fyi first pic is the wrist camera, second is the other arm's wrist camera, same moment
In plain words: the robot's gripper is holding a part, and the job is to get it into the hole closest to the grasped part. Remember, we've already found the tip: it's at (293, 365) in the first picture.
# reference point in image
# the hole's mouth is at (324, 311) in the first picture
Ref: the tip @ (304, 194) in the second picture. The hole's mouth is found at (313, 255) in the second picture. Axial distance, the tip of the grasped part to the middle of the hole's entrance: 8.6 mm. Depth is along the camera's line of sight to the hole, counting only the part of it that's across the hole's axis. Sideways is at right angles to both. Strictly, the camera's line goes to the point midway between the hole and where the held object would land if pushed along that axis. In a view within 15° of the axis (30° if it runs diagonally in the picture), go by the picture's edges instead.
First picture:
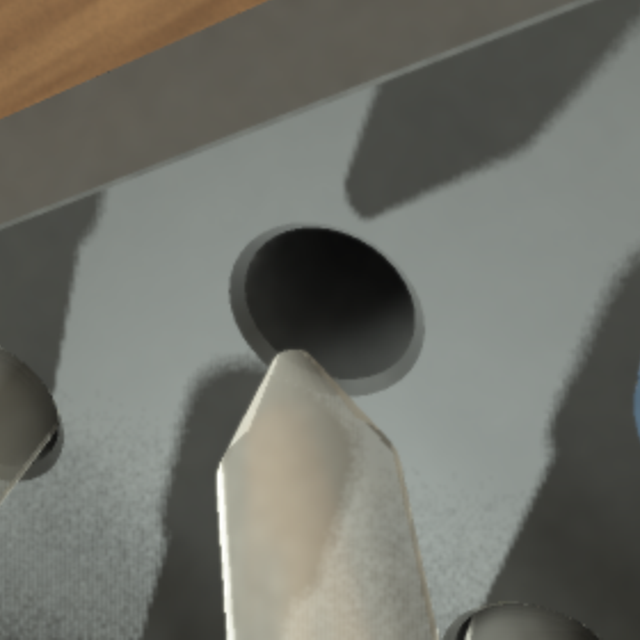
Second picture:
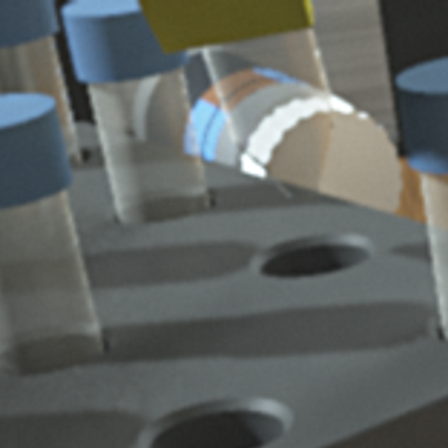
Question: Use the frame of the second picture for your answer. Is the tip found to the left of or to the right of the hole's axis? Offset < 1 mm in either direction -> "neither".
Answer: neither
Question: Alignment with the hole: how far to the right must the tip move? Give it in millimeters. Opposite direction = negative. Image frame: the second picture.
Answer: -0.3
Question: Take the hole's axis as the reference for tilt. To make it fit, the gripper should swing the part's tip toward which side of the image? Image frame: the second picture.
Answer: Left
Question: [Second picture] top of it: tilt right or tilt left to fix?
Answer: right
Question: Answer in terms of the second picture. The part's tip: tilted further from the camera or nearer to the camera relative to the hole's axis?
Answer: further
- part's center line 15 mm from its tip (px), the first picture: (313, 505)
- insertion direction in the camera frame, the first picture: [0.39, -0.42, 0.82]
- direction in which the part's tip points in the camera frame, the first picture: [-0.02, -0.52, 0.85]
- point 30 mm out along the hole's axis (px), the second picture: (274, 36)
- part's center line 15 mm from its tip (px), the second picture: (278, 108)
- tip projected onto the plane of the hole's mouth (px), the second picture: (315, 255)
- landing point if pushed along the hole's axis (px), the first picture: (324, 308)
